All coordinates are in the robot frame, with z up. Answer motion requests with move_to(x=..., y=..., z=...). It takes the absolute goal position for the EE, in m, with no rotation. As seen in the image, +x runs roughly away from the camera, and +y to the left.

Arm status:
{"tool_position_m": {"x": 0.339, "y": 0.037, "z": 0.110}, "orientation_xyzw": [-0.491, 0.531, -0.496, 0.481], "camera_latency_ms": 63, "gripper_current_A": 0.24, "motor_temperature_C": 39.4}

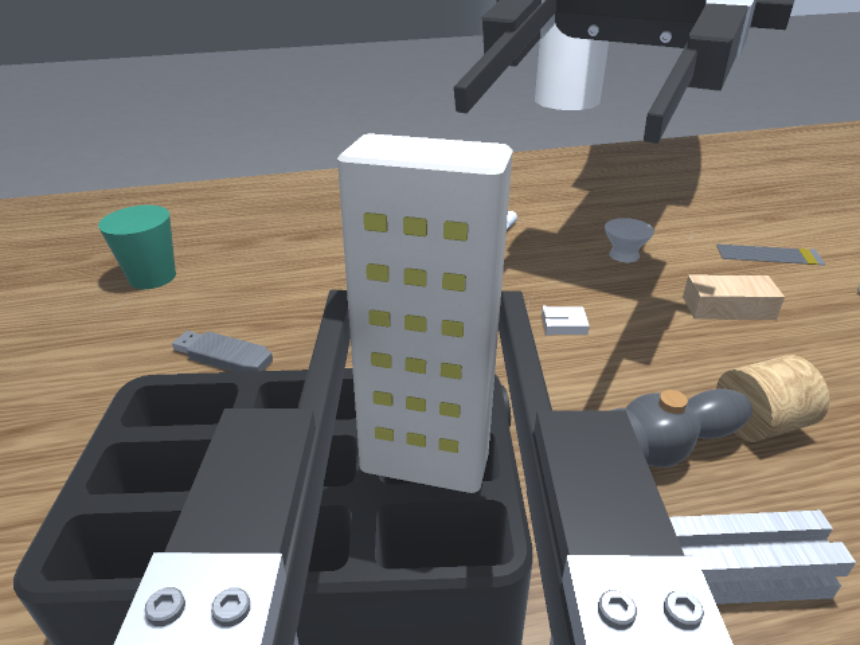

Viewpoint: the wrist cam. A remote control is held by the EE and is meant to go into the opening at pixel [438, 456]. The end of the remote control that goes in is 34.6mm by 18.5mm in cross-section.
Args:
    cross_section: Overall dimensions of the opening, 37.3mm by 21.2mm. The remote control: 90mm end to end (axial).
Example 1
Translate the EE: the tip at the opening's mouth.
move_to(x=0.351, y=0.032, z=0.099)

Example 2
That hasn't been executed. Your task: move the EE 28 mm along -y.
move_to(x=0.339, y=0.009, z=0.110)
